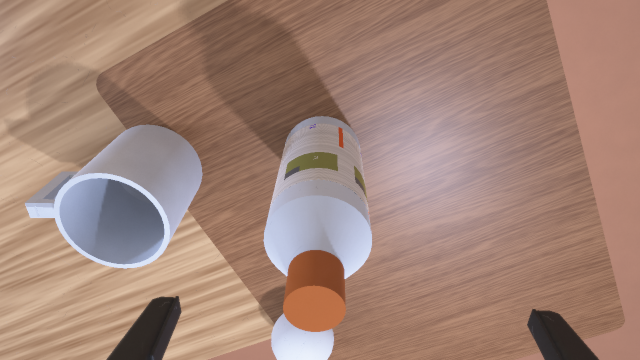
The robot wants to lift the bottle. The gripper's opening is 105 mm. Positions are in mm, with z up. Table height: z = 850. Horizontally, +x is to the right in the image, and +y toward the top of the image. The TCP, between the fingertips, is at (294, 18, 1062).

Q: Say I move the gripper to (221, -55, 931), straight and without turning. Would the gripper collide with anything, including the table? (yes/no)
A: yes
